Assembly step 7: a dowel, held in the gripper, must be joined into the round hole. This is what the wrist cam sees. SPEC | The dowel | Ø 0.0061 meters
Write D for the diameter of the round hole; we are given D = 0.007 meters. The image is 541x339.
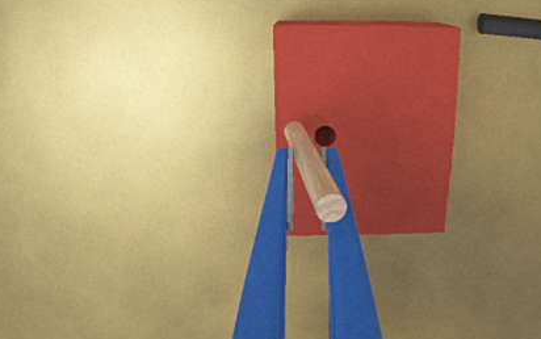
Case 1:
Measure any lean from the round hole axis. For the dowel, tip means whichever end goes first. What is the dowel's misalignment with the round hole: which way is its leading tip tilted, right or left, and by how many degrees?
Left, 9 degrees

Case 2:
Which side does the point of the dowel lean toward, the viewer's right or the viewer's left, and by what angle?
The viewer's left, 9°

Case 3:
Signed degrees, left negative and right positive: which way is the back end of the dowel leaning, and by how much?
+9°

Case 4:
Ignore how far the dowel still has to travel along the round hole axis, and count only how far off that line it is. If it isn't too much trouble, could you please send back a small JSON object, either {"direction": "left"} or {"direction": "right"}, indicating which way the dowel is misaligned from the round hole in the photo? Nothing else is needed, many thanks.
{"direction": "left"}

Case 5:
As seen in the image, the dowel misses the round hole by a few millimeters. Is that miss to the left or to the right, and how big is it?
To the left, 9.4 mm

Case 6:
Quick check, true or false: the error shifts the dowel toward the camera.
True

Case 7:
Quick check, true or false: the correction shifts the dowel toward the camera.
False

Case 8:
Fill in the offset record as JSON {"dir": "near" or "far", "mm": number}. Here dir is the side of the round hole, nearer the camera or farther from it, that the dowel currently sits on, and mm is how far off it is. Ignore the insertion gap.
{"dir": "near", "mm": 4.1}
